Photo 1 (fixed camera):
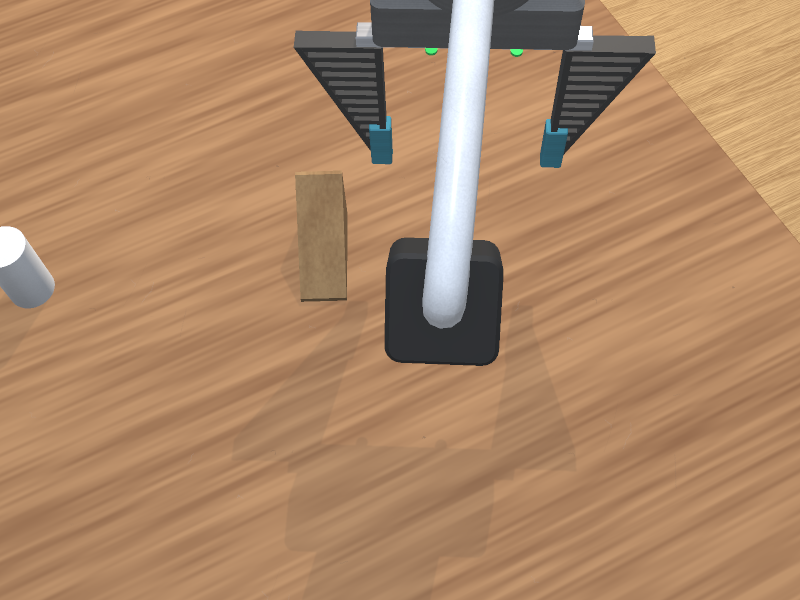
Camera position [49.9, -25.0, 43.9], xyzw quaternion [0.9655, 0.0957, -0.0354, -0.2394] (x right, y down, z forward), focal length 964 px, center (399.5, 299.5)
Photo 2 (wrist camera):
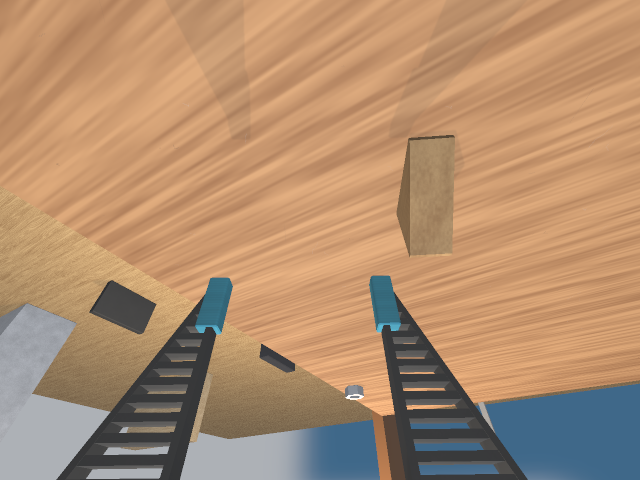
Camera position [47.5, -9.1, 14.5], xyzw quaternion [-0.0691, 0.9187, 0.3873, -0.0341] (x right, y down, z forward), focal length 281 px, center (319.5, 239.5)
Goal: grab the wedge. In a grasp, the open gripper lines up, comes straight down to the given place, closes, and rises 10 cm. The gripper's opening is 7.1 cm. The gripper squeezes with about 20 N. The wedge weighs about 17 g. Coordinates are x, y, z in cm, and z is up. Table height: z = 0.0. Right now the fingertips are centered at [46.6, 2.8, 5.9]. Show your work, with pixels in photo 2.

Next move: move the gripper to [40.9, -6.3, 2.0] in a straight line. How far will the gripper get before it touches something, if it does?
Path of the gripper's tip: [300, 281] to [466, 83]
Height above the table: 5.9 cm to 2.0 cm
Nothing is in the way.
Answer: All the way
